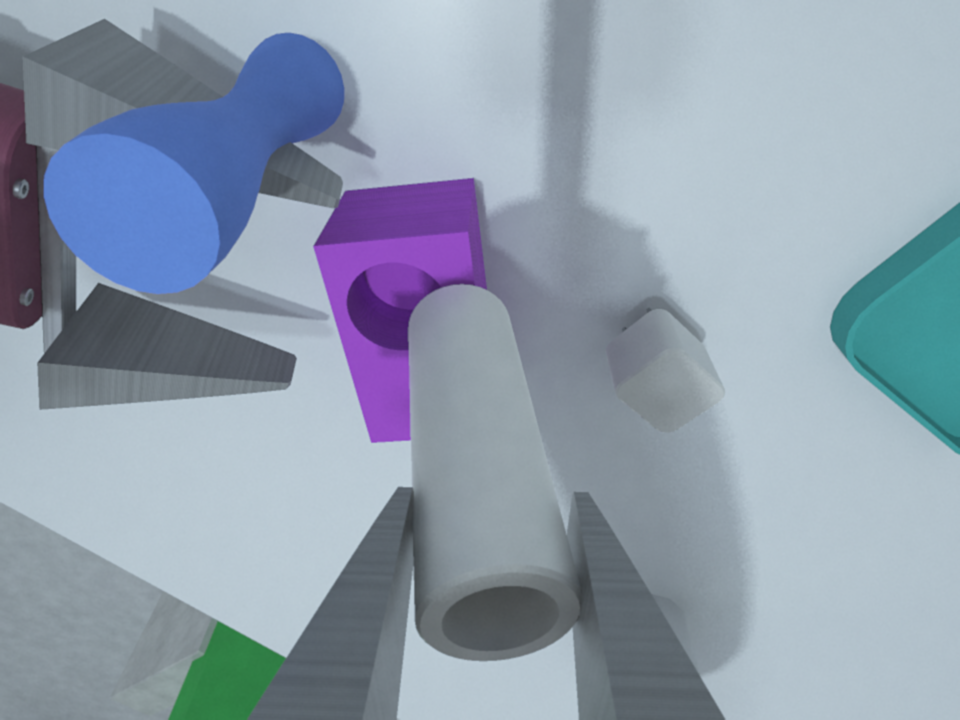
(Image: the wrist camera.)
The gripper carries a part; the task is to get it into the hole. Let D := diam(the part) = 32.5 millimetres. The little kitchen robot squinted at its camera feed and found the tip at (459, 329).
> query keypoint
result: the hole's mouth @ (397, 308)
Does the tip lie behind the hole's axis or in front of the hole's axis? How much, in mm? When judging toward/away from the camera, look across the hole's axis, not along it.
Behind, 0.2 mm
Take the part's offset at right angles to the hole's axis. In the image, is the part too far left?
No
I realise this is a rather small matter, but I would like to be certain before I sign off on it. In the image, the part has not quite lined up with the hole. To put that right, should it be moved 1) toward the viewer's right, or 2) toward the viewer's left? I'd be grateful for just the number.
2
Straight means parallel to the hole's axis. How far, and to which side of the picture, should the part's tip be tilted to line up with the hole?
8° to the right
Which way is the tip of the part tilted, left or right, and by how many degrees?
Left, 8 degrees
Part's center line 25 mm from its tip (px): (466, 377)
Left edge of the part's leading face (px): (409, 323)
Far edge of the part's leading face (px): (451, 369)
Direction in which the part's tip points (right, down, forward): [-0.10, -0.60, 0.79]
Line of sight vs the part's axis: 34°
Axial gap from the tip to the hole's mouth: 4.8 mm
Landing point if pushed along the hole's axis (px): (460, 321)
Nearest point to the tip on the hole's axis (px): (395, 316)
